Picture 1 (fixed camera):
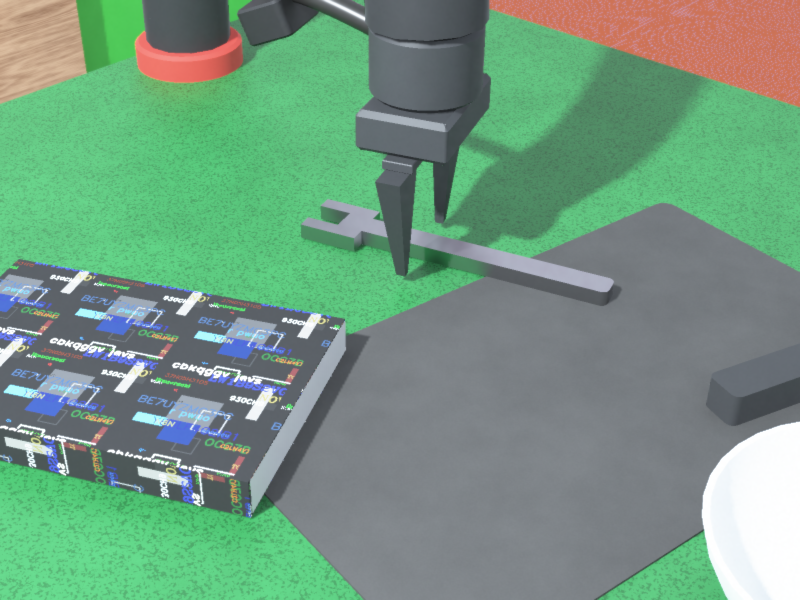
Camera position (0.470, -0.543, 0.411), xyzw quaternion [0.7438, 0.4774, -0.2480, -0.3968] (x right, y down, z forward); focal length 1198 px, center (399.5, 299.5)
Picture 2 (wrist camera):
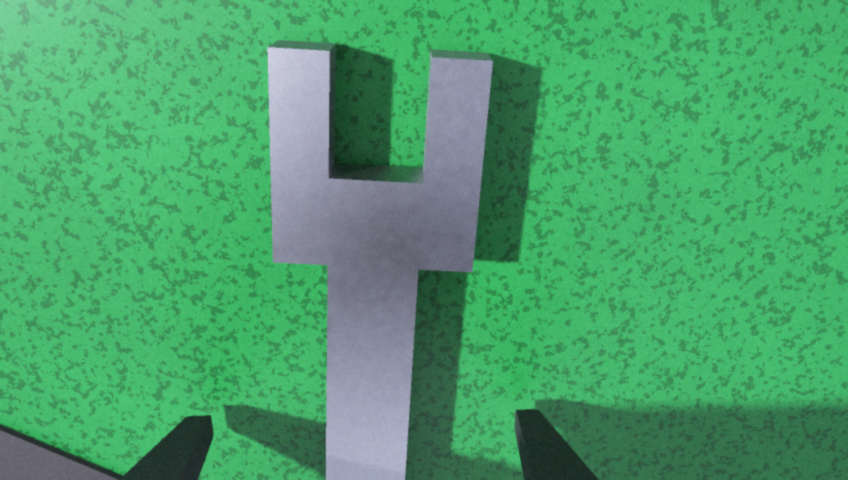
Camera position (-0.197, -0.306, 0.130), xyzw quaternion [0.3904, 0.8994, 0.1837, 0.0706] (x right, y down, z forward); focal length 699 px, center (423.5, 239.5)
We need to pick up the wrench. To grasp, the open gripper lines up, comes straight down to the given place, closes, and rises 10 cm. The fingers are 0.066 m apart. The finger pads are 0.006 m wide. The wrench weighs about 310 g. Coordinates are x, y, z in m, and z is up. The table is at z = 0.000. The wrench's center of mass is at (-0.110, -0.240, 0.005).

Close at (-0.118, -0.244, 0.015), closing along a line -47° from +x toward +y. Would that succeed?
No

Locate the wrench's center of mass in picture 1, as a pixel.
(442, 250)
